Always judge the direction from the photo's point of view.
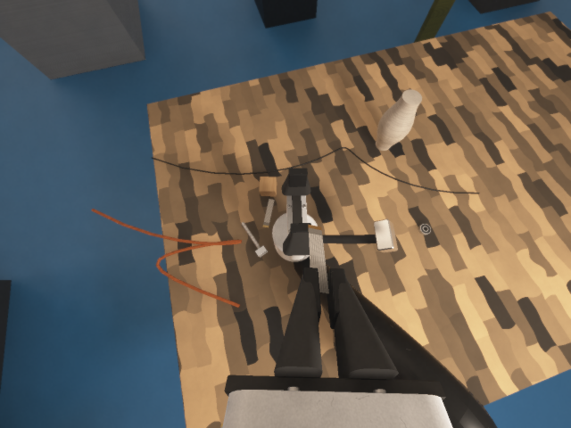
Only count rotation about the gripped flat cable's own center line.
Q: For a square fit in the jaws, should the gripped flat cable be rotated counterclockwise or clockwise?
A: counterclockwise
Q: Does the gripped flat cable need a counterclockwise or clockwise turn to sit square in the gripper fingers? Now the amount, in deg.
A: 12.6 degrees counterclockwise
